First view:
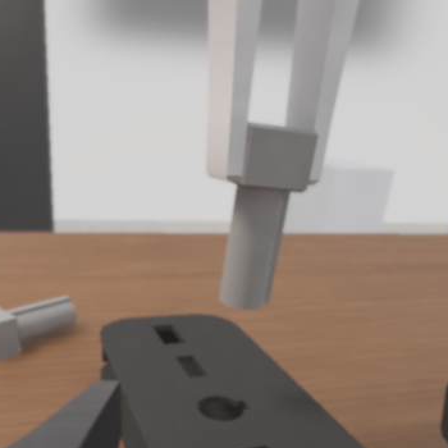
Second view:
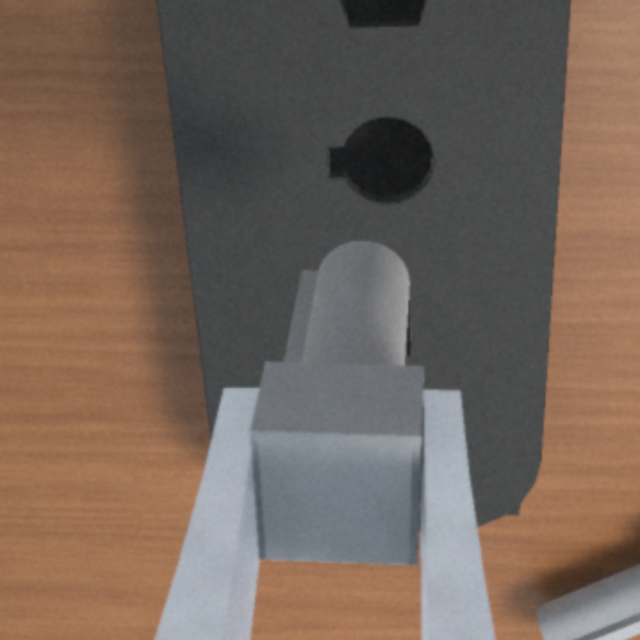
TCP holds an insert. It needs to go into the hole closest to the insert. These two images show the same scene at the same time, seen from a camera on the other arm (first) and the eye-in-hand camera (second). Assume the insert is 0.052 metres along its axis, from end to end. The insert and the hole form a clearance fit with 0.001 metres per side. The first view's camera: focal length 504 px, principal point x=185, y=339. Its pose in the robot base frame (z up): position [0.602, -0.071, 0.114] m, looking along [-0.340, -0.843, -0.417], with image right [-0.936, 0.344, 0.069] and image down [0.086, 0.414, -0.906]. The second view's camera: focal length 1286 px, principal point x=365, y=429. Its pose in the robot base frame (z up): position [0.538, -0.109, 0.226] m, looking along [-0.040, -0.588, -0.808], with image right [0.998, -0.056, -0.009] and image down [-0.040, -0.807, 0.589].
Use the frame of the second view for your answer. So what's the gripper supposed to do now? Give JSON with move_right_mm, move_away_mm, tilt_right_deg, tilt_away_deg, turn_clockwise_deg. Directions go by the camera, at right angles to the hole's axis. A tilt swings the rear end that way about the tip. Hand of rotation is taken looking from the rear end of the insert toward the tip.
{"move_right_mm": 3.6, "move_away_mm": -2.1, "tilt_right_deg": 3, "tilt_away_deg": 0, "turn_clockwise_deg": -1}
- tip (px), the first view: x=240, y=301
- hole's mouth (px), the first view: x=220, y=407
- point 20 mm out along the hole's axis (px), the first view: x=226, y=354
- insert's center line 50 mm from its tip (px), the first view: x=269, y=131
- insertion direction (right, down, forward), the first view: [-0.07, 0.91, 0.42]
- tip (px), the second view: x=363, y=282
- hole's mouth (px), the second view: x=387, y=161
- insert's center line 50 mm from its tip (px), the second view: x=337, y=497
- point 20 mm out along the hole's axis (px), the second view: x=387, y=215
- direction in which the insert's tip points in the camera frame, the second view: [0.06, -0.59, 0.81]
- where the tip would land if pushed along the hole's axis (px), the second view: x=365, y=173
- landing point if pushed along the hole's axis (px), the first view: x=228, y=403

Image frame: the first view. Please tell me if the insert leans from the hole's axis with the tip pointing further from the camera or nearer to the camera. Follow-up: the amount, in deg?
nearer, 1.3°
